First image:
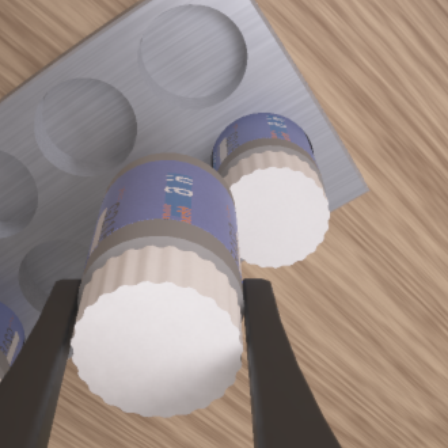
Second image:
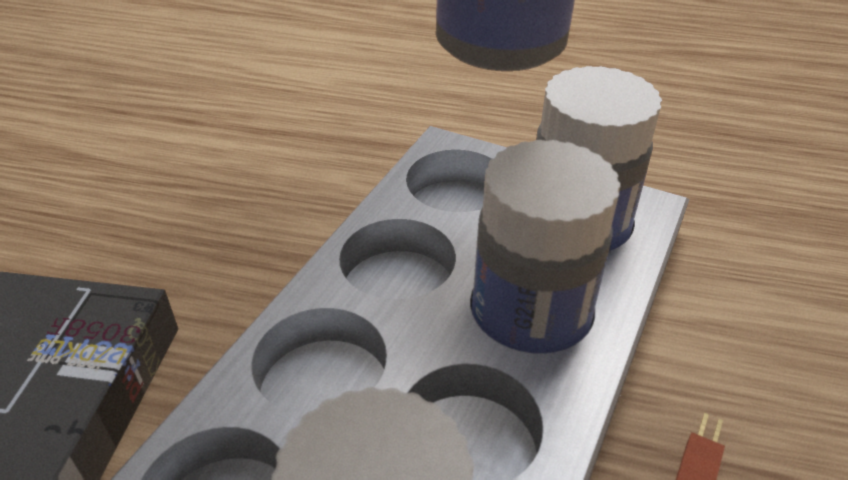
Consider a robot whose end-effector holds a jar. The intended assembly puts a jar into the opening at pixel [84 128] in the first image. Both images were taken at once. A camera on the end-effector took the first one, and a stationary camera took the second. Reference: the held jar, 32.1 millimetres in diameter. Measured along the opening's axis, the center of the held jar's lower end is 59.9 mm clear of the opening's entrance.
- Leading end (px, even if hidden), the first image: (169, 210)
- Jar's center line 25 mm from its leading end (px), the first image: (164, 263)
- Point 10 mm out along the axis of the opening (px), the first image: (80, 138)
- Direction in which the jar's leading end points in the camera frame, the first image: [0.00, -0.55, 0.83]
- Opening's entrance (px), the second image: (397, 256)
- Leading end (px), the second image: (500, 41)
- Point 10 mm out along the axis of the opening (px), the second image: (396, 230)
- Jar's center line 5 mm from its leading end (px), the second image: (502, 22)
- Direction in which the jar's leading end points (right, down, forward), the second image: [-0.02, 0.73, 0.69]
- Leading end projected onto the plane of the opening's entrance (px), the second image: (485, 226)
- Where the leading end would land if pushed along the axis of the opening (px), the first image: (177, 131)
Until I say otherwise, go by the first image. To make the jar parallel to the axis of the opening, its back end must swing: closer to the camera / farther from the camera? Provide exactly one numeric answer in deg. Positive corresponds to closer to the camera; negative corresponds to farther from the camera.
1
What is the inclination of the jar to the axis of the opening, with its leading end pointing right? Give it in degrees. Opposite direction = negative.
-1
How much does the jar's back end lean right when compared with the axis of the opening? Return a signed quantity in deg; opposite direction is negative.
1
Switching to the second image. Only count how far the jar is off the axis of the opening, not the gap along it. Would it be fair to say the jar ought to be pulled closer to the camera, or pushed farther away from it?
pulled
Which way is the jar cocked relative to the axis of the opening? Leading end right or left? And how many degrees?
1 deg left
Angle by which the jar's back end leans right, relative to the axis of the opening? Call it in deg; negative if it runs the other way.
1
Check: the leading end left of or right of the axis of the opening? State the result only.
Right
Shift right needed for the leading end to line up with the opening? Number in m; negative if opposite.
-0.0256
